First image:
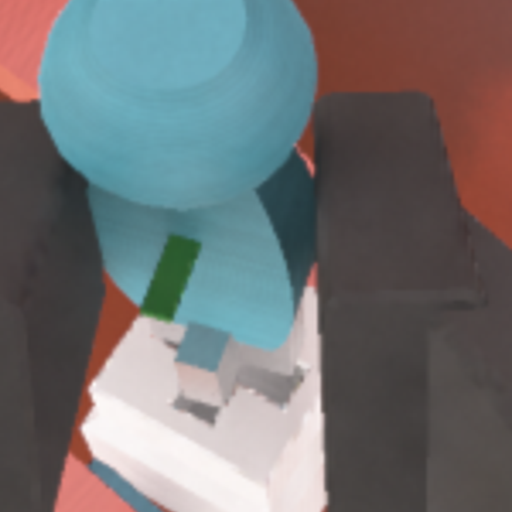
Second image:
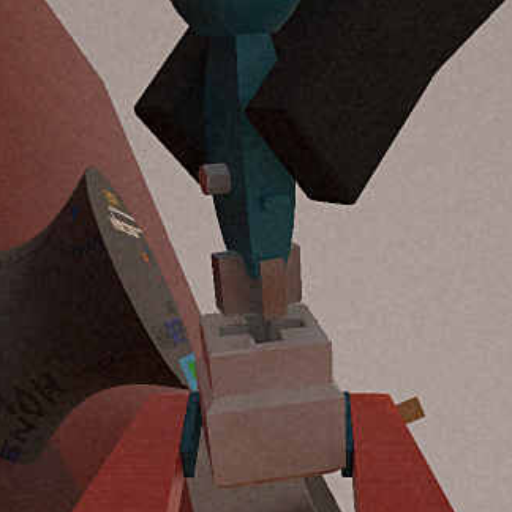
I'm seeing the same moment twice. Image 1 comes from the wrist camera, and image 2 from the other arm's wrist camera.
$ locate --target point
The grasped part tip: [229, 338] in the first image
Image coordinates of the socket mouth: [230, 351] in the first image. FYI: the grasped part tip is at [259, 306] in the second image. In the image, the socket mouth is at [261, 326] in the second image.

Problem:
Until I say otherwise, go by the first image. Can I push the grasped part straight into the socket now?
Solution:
No. Twist the grasped part 13 degrees clockwise, as seen from its rear end. Then slide it straight in.

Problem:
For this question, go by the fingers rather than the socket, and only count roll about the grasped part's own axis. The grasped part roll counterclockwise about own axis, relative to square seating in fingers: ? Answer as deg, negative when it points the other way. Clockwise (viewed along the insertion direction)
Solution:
-19
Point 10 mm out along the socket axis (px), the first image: [222, 307]
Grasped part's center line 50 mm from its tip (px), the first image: [169, 31]
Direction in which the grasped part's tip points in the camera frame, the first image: [0.03, 0.47, 0.88]
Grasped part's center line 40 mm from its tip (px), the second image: [237, 18]
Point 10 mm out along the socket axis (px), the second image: [256, 265]
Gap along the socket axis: 3.3 mm
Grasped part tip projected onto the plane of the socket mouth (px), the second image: [261, 326]
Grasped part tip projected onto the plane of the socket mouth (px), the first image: [231, 352]
